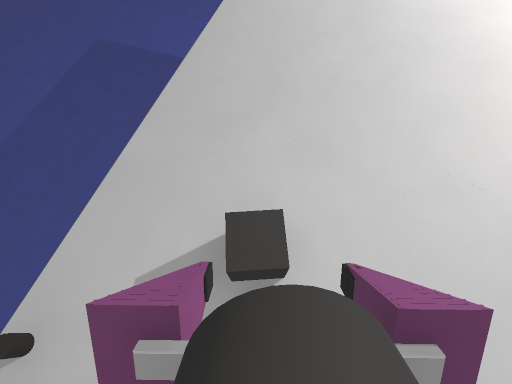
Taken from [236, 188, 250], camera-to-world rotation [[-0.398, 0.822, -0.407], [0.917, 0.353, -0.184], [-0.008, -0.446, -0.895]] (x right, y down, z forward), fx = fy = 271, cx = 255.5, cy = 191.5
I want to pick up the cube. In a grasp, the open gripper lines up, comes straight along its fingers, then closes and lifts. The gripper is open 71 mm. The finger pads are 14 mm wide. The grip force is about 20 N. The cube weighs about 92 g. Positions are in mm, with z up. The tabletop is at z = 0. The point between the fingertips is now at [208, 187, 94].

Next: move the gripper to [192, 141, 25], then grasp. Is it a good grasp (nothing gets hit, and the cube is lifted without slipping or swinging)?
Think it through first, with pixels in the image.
Open fingertips: [185, 248] and [269, 249]
Their height above the table: 25 mm
Way in: a finger hits the cube at [271, 268].
Answer: No

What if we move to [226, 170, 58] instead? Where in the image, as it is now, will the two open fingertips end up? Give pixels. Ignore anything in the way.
[186, 299] and [293, 300]

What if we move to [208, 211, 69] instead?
[252, 297] and [366, 299]
